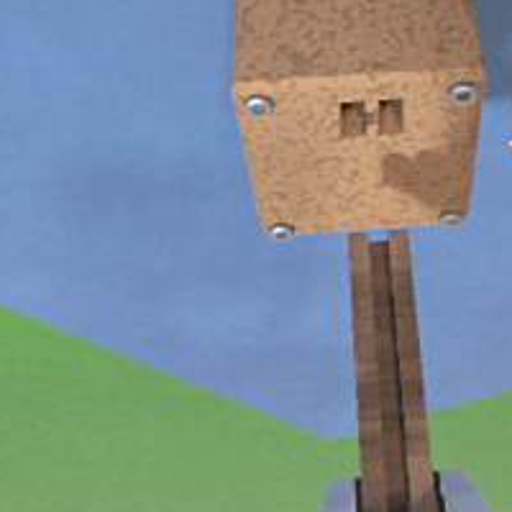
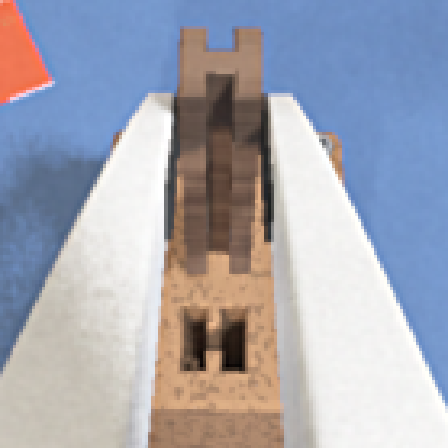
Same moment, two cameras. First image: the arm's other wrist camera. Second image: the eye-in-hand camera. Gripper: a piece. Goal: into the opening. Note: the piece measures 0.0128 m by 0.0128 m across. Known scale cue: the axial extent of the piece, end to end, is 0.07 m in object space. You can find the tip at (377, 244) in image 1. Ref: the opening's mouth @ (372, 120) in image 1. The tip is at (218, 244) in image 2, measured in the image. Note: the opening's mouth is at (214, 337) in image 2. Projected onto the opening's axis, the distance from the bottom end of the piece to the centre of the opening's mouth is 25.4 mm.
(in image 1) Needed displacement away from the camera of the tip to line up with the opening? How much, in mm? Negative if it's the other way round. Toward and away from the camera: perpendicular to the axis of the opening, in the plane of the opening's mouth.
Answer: -10
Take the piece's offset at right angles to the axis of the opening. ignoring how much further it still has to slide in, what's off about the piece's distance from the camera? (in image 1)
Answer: it's too far
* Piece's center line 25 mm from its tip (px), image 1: (386, 358)
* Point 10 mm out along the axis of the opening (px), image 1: (375, 158)
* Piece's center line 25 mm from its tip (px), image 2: (219, 190)
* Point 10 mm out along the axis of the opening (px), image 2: (214, 321)
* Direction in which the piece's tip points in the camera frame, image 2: [0.01, 0.57, 0.82]
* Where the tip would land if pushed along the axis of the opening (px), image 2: (217, 291)
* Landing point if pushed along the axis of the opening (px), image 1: (370, 146)
